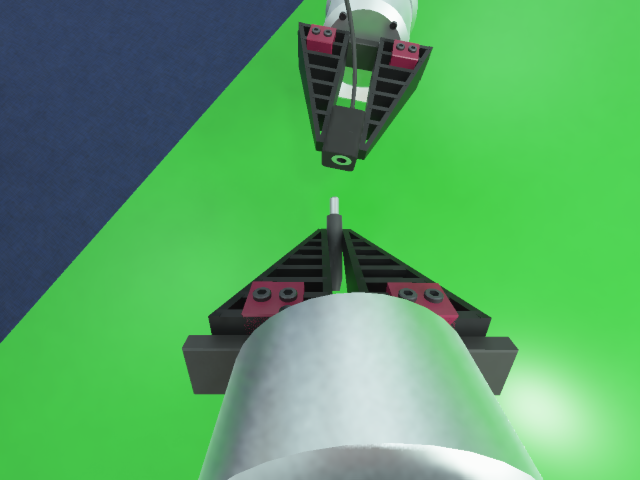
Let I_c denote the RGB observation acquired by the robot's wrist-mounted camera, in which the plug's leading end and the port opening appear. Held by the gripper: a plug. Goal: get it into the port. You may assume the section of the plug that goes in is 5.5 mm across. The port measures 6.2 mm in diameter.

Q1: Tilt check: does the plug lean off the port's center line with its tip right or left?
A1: Left
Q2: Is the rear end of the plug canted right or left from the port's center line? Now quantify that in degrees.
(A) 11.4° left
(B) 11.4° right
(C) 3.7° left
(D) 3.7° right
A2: B
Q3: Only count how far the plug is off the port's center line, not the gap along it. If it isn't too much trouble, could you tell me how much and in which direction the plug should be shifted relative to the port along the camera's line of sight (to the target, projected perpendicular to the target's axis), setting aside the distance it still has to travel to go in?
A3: 2.1 mm toward the camera
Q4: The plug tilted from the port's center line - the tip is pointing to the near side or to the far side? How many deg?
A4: 0.4° to the near side
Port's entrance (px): (341, 160)
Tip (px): (334, 197)
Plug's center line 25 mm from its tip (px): (334, 240)
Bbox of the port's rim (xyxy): [336, 157, 346, 162]
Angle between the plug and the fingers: 53.9°
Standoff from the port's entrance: 22.4 mm
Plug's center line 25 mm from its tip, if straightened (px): (325, 239)
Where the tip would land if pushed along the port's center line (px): (341, 162)
